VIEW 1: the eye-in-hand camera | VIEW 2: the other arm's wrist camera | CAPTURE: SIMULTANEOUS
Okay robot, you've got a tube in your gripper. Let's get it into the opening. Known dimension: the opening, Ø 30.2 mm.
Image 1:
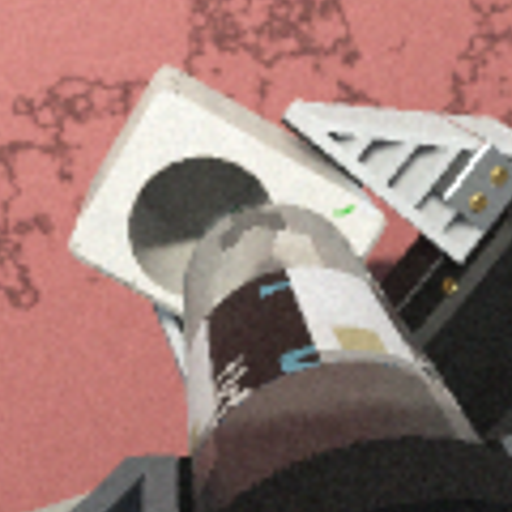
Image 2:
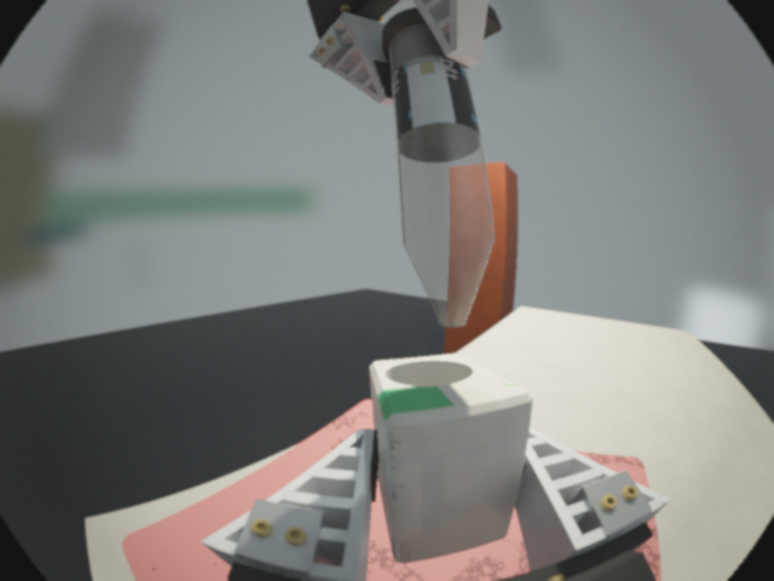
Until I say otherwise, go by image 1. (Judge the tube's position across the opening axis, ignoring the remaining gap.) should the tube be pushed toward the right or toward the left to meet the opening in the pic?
toward the left
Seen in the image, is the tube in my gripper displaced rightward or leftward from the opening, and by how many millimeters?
Rightward, 10 mm
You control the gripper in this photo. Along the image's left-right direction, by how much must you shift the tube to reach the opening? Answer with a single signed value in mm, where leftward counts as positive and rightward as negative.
+10 mm
